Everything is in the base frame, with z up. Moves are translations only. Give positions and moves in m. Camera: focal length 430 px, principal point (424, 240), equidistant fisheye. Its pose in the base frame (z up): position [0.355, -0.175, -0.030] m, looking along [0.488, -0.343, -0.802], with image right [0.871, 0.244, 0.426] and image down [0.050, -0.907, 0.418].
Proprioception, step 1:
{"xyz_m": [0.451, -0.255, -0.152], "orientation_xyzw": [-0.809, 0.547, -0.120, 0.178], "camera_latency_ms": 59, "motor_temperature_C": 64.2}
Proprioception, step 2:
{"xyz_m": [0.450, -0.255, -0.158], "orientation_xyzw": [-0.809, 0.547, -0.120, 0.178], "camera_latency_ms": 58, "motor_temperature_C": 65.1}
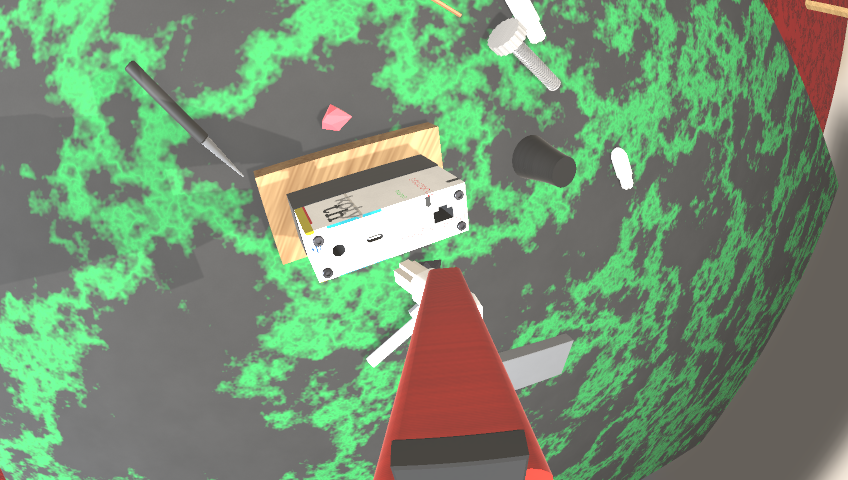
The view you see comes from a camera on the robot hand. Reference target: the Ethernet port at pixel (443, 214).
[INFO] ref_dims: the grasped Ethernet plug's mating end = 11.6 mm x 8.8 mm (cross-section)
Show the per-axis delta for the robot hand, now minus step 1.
[-0.001, 0.000, -0.006]
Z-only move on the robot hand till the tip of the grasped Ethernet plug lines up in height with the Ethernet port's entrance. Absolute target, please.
[0.450, -0.255, -0.194]
